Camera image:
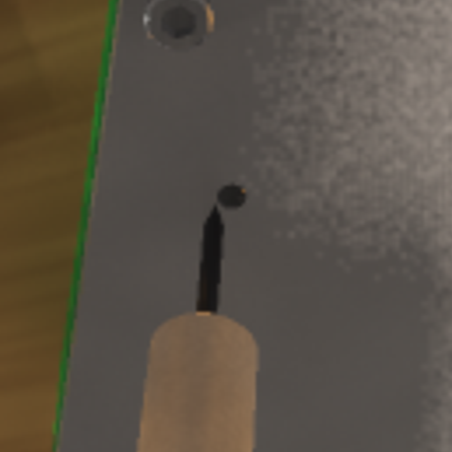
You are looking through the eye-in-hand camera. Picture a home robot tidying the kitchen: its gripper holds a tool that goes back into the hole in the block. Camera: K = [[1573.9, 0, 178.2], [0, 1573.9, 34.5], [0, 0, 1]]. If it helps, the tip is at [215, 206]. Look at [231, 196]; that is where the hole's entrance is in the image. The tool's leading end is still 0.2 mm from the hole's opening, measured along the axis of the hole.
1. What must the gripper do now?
Tilt the tool's tail end 5° to the right and 8° toward the viewer, pivoting on its tip. Shift the tool 1.7 mm to the right and 1.0 mm toward the viewer. Then push it straight in.
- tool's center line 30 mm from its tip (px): [196, 437]
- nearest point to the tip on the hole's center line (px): [231, 197]
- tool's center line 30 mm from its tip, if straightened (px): [222, 404]
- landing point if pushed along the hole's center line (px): [215, 205]
